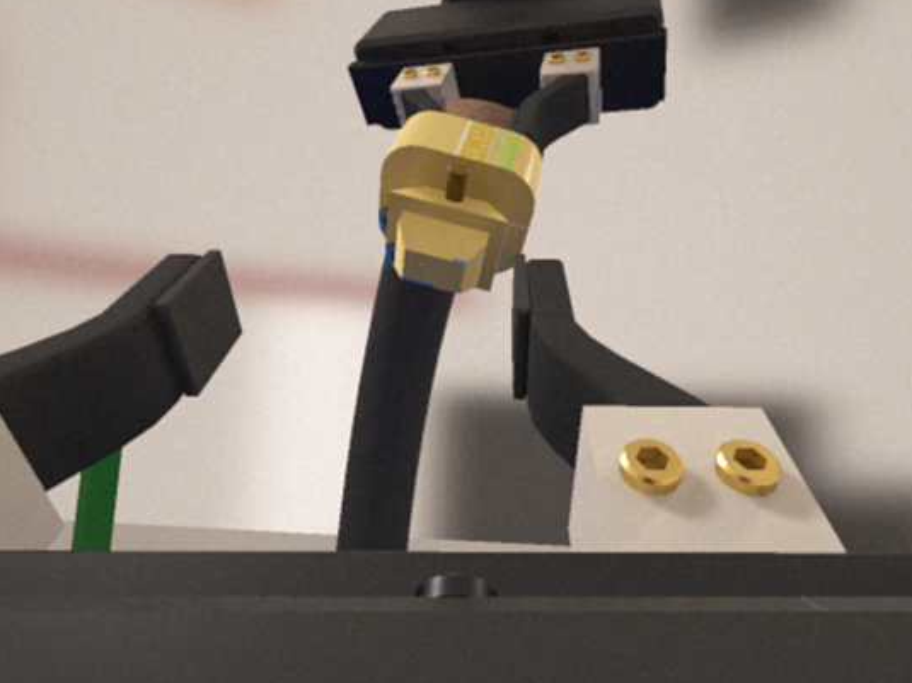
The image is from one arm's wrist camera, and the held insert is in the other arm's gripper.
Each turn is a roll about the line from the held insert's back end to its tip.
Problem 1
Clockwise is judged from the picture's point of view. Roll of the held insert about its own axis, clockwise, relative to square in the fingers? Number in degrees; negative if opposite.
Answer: 21
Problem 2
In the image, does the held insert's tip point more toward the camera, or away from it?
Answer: Toward
